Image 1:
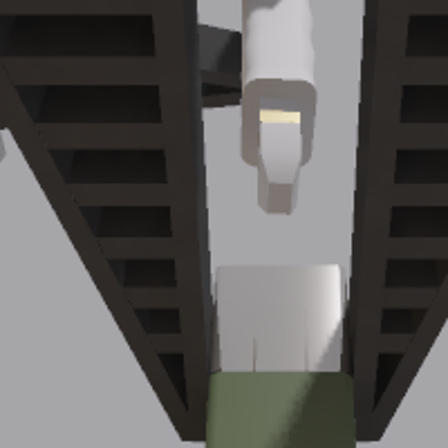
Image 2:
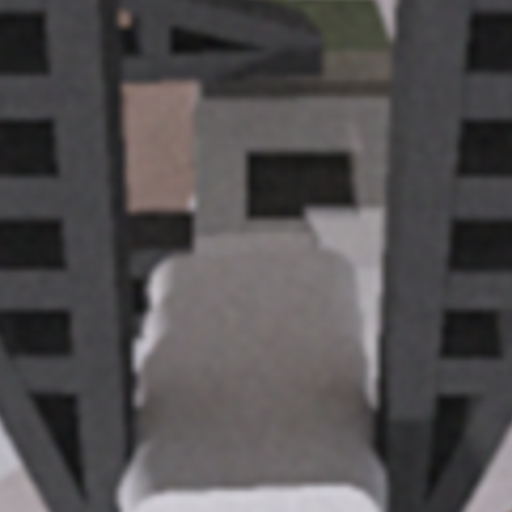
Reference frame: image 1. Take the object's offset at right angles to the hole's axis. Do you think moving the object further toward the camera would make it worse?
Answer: Yes
